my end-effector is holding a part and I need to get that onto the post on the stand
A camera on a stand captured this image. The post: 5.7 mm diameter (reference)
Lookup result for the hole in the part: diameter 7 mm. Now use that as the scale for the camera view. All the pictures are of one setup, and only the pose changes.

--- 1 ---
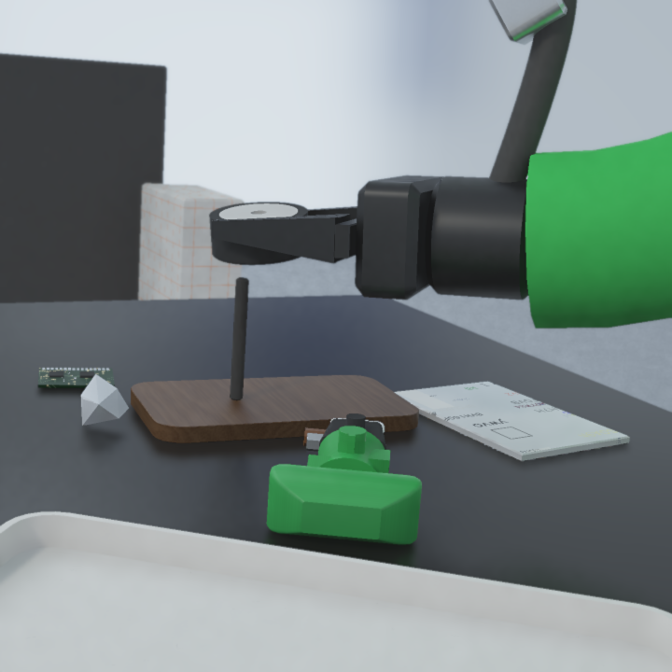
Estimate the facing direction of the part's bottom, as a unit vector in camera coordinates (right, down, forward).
[0.03, 0.94, 0.33]

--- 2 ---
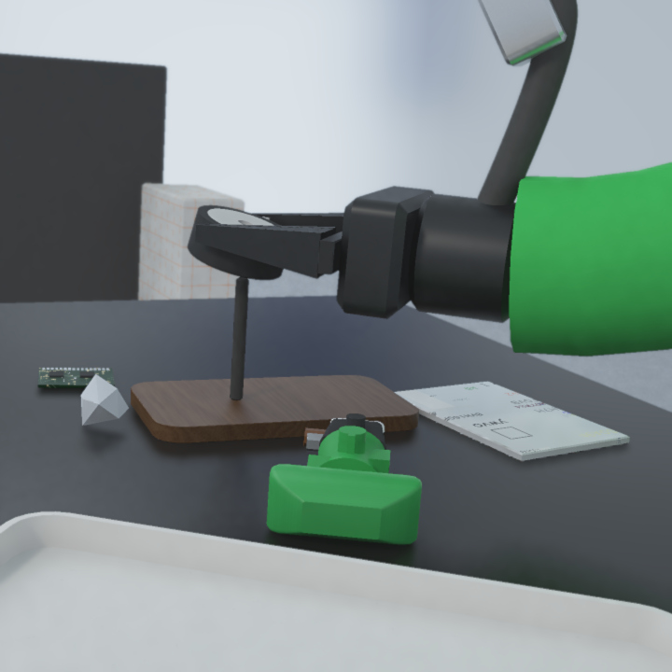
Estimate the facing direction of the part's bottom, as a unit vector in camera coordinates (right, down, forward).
[-0.31, 0.90, 0.30]

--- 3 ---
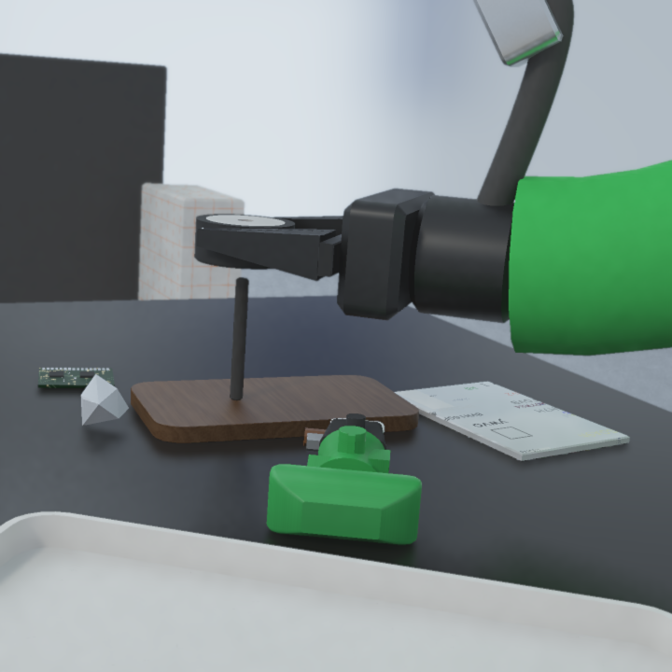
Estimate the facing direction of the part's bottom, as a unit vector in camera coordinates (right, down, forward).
[-0.07, 0.97, 0.22]

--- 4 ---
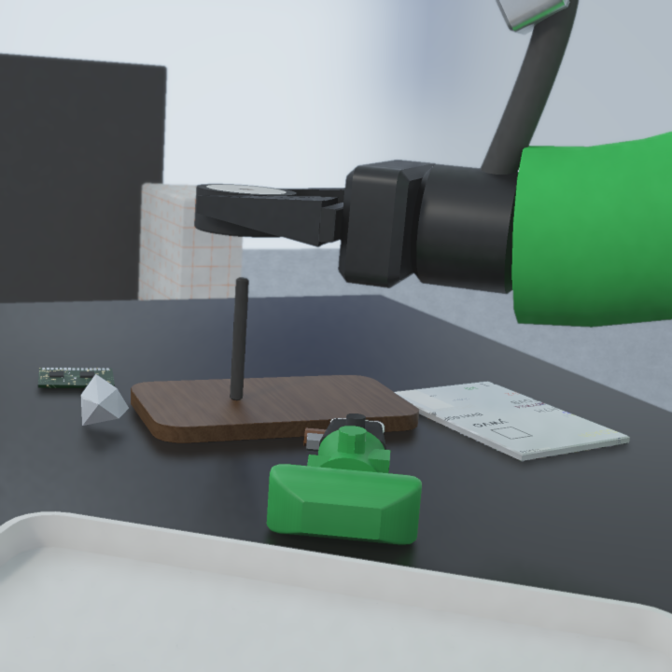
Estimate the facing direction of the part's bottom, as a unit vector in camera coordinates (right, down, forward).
[-0.08, 0.97, 0.22]

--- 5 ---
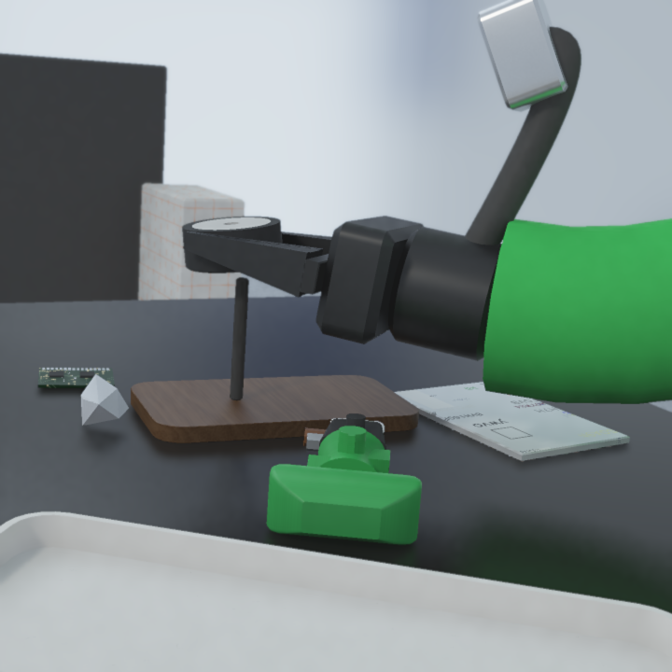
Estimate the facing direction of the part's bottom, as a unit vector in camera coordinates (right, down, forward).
[0.05, 0.97, 0.25]
